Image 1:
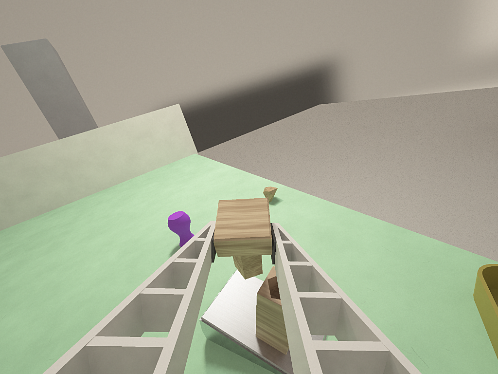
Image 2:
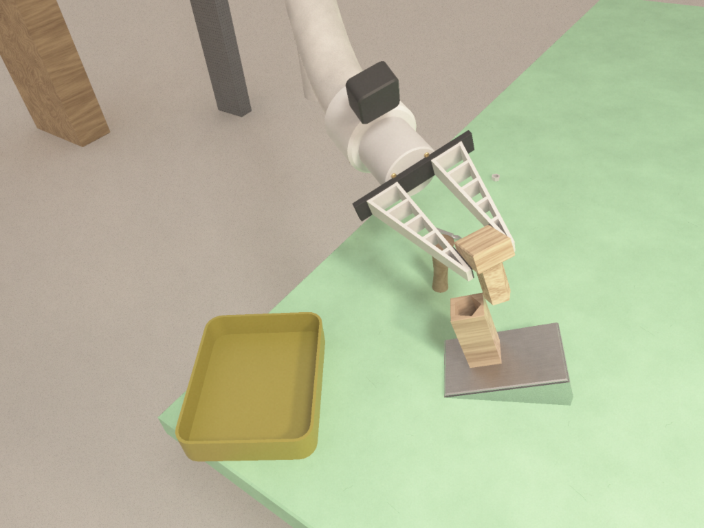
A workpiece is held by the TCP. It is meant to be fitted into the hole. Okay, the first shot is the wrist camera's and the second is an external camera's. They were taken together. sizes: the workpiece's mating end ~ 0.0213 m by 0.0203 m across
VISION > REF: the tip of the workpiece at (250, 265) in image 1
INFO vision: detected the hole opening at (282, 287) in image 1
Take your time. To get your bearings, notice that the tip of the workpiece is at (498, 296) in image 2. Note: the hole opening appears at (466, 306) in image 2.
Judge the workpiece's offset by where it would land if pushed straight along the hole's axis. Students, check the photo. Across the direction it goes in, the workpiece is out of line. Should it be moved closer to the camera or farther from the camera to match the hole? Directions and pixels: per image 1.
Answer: Closer
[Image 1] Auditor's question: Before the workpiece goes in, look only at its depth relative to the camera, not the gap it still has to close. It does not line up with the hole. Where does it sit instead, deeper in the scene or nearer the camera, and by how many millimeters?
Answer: Deeper in the scene, 11.4 mm
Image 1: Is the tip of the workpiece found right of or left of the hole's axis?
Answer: left
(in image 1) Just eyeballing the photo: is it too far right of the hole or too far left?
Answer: It's too far left.
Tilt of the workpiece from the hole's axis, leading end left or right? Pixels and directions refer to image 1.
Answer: right
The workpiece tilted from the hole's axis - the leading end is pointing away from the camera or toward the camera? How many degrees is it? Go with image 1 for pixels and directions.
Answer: 9 degrees away
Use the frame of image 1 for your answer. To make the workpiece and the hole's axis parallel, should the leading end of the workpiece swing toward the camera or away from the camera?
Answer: toward
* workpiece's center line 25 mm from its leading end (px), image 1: (247, 246)
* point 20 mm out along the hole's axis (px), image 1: (285, 268)
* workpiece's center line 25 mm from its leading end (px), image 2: (490, 271)
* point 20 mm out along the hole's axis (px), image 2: (460, 289)
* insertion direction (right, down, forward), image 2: [0.38, 0.71, 0.59]
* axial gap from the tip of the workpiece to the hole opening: 5.4 mm
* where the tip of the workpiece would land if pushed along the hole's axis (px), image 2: (500, 301)
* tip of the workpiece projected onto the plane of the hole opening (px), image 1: (250, 270)
